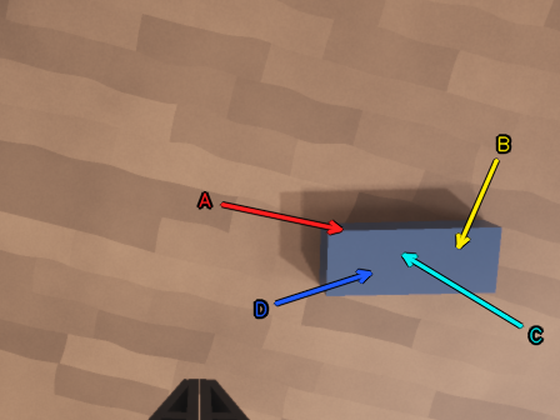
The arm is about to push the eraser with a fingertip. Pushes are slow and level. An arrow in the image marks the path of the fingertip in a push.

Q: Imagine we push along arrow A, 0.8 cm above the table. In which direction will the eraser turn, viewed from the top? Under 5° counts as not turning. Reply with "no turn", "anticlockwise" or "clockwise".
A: no turn
